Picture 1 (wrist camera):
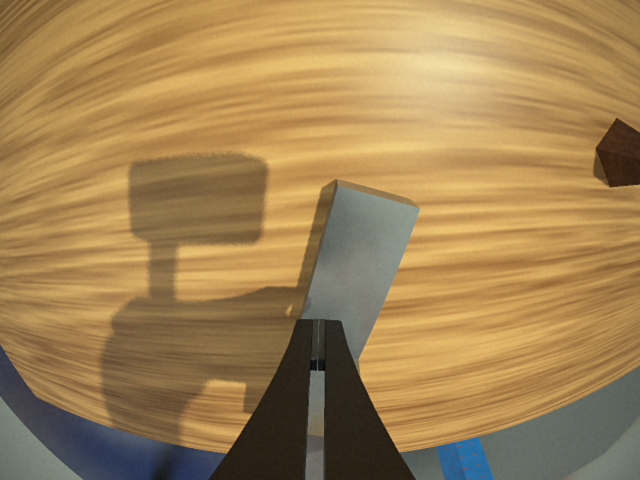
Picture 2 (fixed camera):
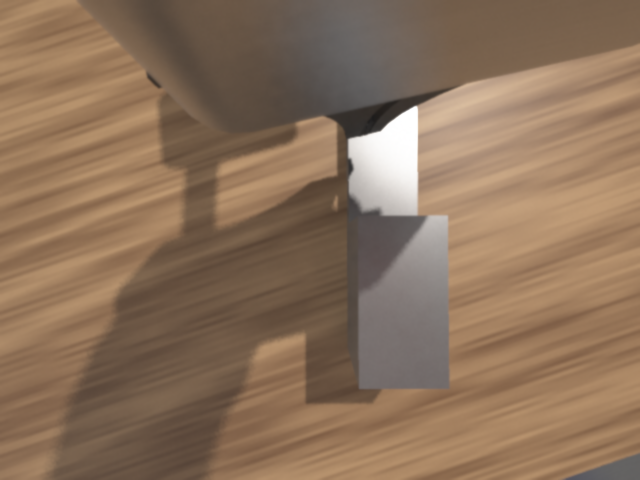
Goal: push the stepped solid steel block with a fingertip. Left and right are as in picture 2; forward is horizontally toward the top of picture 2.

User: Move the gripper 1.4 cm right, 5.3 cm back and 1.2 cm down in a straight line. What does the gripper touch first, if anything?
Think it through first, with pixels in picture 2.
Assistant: Path of the gripper's tip: [361, 129] to [393, 262]
Height above the table: 3.8 cm to 2.6 cm
After 3.1 cm, a finger hits the stepped solid steel block at [363, 216].
Answer: The stepped solid steel block
